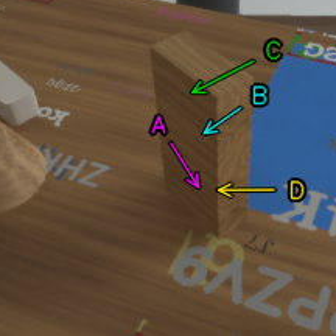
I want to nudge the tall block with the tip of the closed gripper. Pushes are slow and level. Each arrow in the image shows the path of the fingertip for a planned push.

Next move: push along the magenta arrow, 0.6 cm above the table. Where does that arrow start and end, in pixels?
From (170, 143) to (198, 187)

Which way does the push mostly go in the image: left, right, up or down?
down

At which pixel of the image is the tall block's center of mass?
(202, 141)

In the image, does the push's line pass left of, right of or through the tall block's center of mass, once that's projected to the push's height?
Through it

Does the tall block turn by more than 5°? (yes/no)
no
